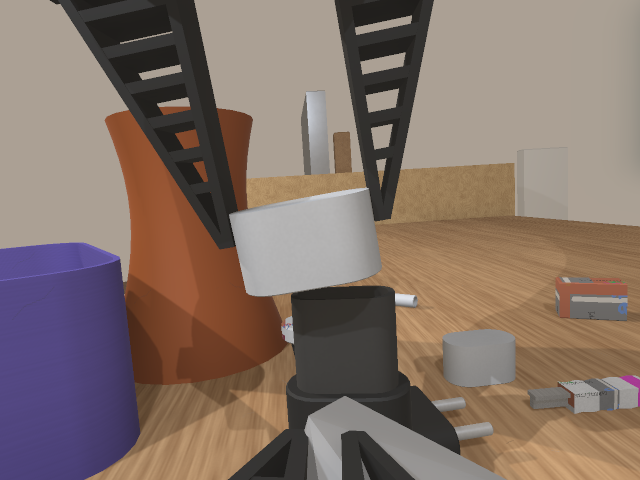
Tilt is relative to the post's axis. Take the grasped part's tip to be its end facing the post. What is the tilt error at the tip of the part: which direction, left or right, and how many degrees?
Right, 7°
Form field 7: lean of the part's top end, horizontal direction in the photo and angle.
Left, 7°
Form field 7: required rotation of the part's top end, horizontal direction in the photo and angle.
Right, 7°
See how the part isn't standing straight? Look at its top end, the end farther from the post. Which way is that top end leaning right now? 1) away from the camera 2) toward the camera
2
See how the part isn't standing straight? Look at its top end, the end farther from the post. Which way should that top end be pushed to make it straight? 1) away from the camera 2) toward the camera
1
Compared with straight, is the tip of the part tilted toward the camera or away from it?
The tip is tilted 3° away from the camera.
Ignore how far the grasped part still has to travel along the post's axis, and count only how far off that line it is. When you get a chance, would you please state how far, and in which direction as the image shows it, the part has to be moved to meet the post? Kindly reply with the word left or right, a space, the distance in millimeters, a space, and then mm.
right 7 mm
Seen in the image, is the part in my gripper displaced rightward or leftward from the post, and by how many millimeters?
Leftward, 7 mm
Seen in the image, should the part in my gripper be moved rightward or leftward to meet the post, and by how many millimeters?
Rightward, 7 mm
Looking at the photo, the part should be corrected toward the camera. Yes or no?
No
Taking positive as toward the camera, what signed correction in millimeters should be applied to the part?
-5 mm
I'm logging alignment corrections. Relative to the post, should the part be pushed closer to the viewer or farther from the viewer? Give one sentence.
It should be pushed farther from the viewer.
